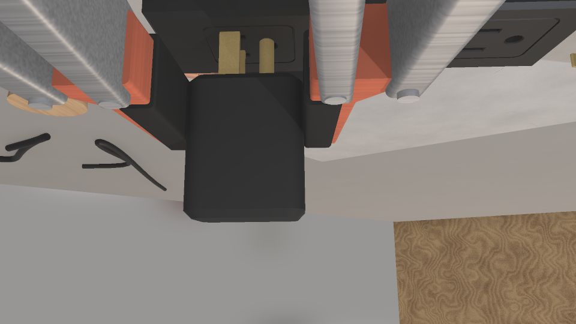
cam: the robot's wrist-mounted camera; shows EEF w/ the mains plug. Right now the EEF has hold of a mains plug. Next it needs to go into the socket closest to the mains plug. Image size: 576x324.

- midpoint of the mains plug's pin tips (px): (248, 41)
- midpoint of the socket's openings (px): (251, 46)
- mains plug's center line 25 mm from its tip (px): (248, 114)
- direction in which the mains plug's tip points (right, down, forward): [-0.01, -0.98, 0.20]
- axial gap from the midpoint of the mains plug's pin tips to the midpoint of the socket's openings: 1.3 mm
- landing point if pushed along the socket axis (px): (248, 37)
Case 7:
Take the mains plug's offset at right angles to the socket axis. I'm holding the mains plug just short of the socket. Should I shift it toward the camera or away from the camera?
I should shift it away from the camera.
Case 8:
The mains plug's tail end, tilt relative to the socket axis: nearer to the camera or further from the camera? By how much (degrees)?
further, 0.4°
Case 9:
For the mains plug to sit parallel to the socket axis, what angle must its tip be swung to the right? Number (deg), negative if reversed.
0.0
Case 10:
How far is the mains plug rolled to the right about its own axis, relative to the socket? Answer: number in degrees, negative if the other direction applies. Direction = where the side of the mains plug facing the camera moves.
0.0
